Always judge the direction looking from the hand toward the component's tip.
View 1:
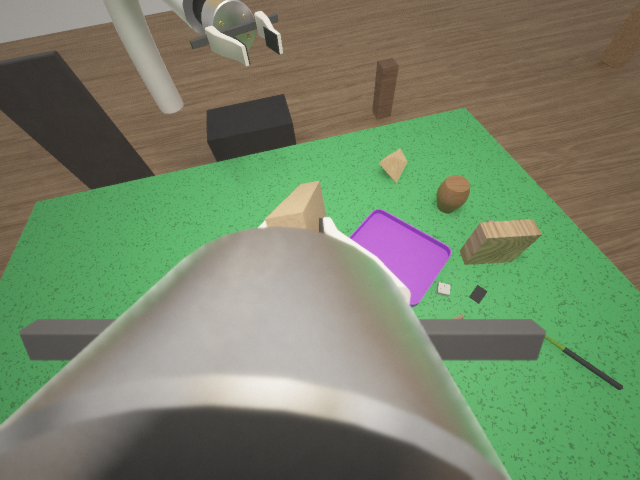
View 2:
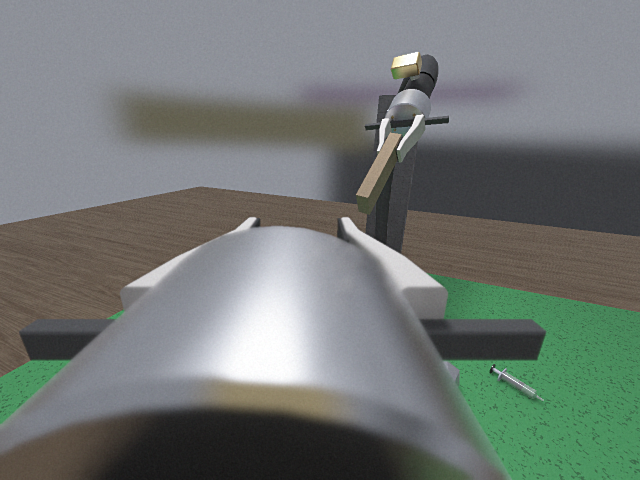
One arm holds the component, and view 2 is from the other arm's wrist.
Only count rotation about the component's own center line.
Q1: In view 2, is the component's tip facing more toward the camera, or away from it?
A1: toward
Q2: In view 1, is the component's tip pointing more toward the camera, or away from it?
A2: away
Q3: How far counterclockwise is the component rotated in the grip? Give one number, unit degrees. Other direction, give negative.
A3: 11
